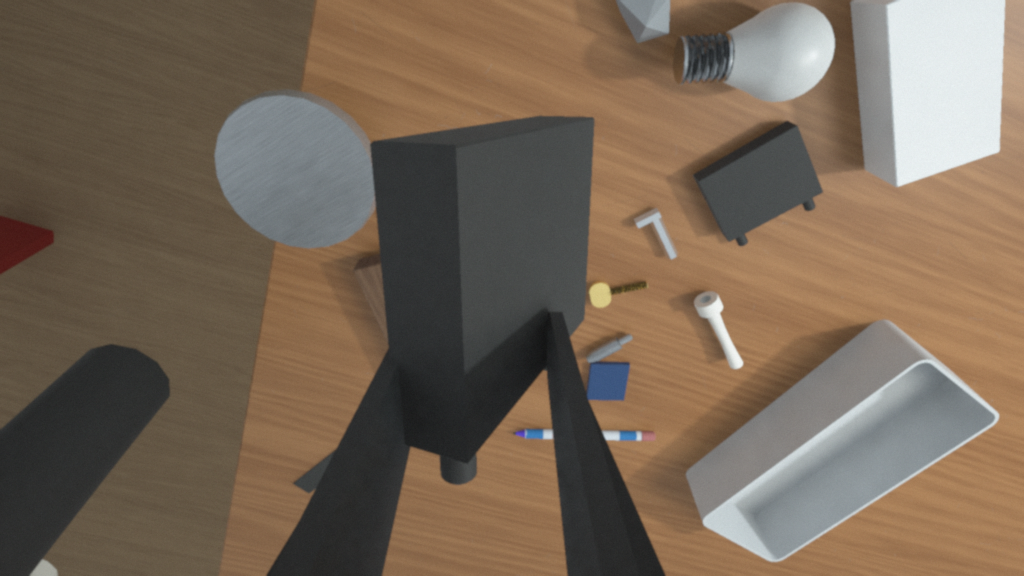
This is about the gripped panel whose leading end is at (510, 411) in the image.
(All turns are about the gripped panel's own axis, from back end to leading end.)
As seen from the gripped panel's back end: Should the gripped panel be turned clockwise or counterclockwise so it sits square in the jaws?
counterclockwise
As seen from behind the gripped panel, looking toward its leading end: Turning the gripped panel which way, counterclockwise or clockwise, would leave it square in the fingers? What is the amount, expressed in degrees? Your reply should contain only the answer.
25 deg counterclockwise
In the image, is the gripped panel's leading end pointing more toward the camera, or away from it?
away
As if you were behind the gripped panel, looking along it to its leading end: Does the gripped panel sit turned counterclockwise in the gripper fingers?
no
